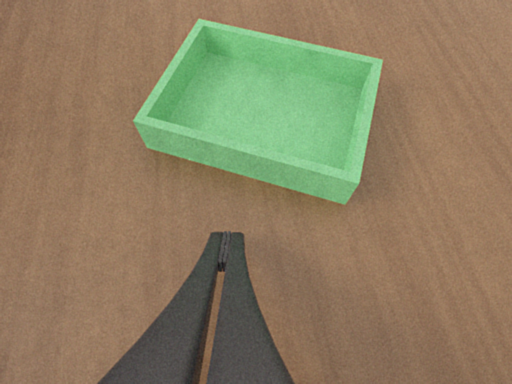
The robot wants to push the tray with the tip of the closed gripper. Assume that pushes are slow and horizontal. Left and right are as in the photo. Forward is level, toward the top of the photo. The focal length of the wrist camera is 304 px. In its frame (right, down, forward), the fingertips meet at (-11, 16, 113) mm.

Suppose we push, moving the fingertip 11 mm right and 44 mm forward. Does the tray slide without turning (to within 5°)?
Yes.

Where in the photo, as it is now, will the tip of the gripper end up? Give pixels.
(257, 138)
